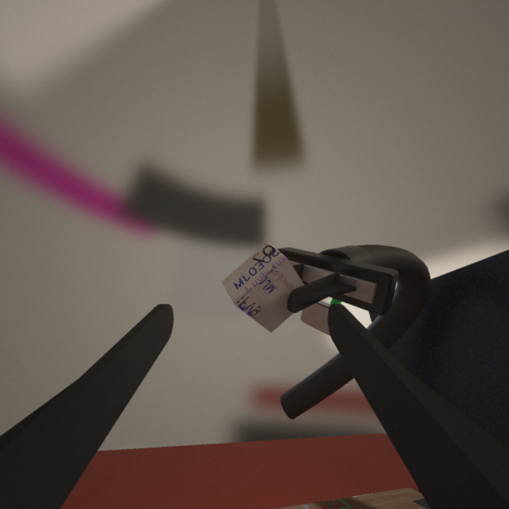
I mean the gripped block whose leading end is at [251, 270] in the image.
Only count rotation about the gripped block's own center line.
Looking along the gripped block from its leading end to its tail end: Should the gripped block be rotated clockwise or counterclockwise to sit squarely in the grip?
Counterclockwise
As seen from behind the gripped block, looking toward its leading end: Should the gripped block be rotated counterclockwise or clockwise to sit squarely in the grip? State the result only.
Clockwise
